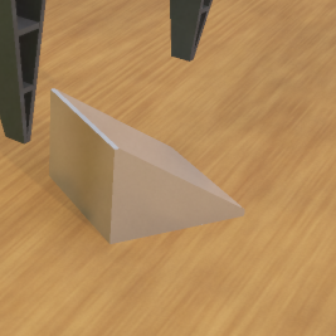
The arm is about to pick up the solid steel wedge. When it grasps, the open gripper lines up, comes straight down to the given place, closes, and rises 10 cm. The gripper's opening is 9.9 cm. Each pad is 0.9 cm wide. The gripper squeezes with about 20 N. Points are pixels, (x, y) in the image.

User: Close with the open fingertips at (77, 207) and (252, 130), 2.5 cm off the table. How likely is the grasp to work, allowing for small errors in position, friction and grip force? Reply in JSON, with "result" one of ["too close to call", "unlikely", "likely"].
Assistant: {"result": "unlikely"}
